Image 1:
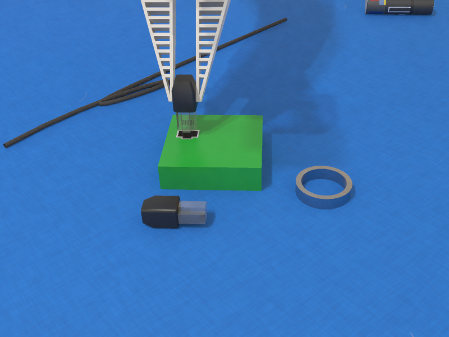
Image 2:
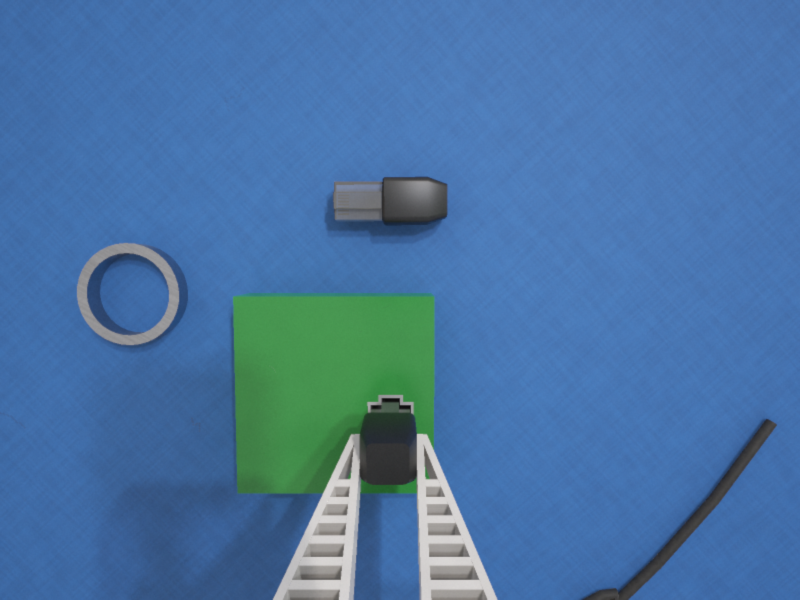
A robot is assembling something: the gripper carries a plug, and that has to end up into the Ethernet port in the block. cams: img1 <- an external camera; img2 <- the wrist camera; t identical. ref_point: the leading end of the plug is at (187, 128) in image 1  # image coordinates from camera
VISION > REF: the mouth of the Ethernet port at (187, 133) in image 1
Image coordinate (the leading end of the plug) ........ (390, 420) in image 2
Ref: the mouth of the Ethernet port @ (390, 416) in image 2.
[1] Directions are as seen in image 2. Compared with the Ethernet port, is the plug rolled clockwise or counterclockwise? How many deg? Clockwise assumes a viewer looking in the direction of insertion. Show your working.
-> Across its leading end, its midline runs from (370, 420) to (409, 420)
Matched to the Ethernet port, that would run from (370, 420) to (409, 420)
So it's rolled about 0°
Final answer: 0°
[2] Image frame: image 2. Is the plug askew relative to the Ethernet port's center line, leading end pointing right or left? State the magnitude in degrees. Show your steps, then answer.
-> Leading end at (390, 420)
30 mm back along its center line: (388, 456)
If it were straight, that would be at (388, 456)
The difference has a component of 0.0 px left
At about 4.13 px/mm, that's 0.0 / 4.13 = 0.0 mm
Its tail end leans asin(0.0 / 30) = 0° that way
Final answer: 0°
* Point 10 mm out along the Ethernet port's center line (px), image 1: (186, 120)
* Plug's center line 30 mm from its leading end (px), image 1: (184, 85)
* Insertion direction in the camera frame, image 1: [0.03, 0.82, 0.58]
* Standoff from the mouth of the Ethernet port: 4.0 mm
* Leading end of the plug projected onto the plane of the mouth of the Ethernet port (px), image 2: (390, 416)
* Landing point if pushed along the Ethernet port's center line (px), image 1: (187, 133)
